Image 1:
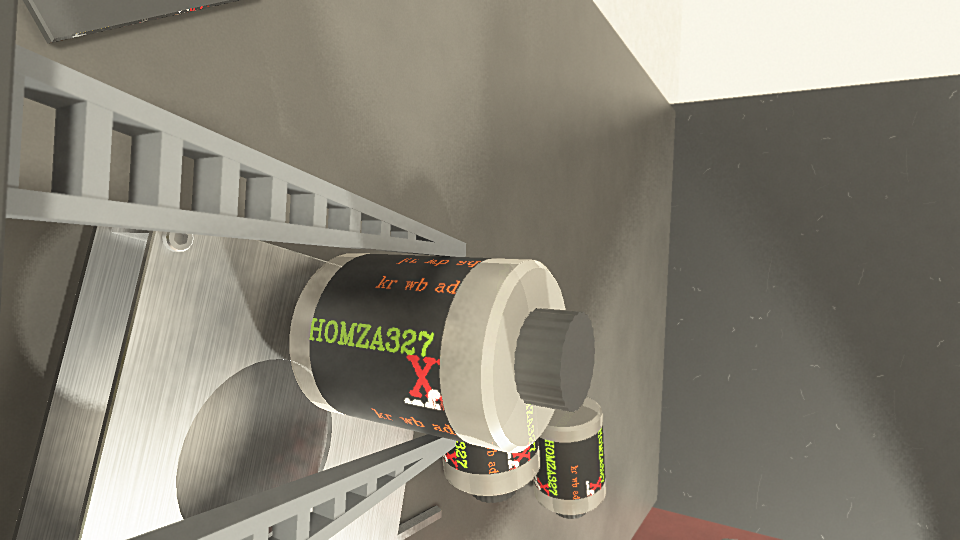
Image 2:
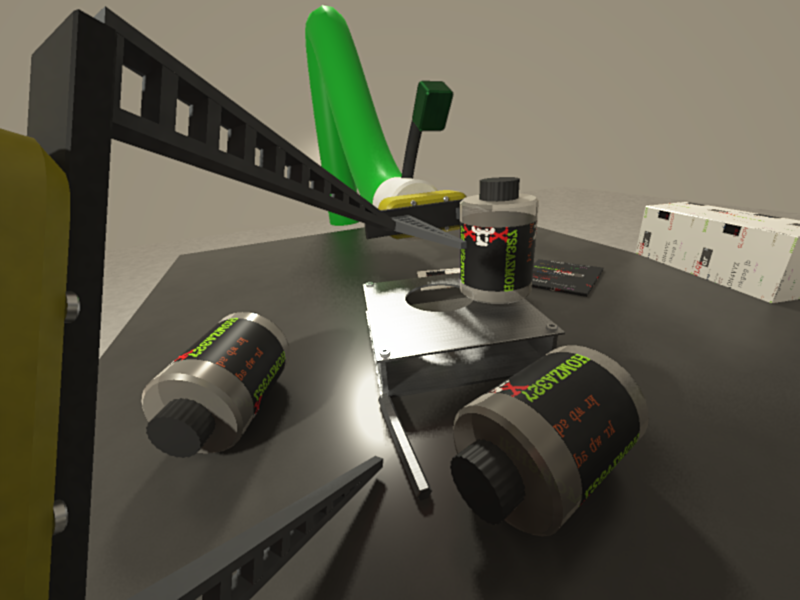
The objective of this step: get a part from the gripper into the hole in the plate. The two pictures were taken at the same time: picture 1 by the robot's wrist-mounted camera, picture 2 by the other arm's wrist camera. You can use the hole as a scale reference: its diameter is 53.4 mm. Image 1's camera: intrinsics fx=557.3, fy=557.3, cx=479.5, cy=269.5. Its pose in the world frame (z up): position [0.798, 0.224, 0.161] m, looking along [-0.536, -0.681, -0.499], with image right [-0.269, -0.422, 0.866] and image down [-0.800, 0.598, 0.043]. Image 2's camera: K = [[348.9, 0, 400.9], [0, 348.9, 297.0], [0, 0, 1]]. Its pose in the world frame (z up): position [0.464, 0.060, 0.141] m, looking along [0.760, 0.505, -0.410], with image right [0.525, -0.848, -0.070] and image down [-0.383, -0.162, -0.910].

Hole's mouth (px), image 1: (265, 451)
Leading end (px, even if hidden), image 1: (347, 331)
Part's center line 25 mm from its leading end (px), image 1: (409, 339)
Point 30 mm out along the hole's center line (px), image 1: (341, 474)
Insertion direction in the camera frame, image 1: [-0.87, -0.04, 0.50]
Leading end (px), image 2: (494, 290)
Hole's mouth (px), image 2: (439, 296)
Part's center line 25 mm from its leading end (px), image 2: (496, 258)
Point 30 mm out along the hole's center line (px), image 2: (437, 259)
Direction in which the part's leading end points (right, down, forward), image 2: [0.07, 0.91, 0.41]
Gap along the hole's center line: 7.0 mm
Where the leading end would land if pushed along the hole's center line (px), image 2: (494, 299)
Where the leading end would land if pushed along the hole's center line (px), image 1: (331, 329)
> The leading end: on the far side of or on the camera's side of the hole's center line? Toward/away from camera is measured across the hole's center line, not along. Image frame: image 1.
Far side
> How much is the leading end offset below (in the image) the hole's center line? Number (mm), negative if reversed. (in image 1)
-39.6
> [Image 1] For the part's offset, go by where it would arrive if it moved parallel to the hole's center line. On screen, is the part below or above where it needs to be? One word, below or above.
above
